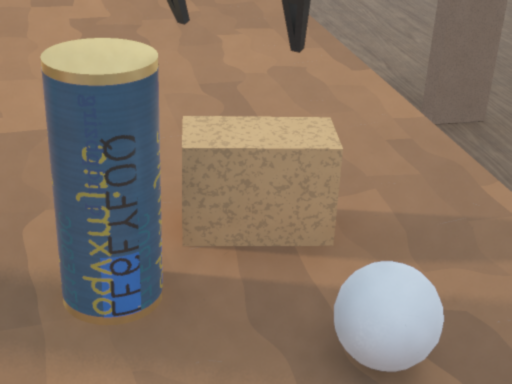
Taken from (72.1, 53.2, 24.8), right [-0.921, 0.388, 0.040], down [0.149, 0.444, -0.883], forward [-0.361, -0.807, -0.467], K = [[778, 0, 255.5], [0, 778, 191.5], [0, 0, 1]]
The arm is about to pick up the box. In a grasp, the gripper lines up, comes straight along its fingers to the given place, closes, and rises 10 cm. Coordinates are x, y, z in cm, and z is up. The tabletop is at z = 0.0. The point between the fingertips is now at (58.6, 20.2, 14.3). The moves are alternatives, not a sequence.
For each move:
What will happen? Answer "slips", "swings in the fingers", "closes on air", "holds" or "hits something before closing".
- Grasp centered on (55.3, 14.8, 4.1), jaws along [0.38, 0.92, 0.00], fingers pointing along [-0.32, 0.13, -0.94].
holds
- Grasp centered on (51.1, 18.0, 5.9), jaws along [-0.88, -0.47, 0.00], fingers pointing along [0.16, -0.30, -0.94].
slips
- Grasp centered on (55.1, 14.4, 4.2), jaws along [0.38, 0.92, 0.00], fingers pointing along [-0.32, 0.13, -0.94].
holds
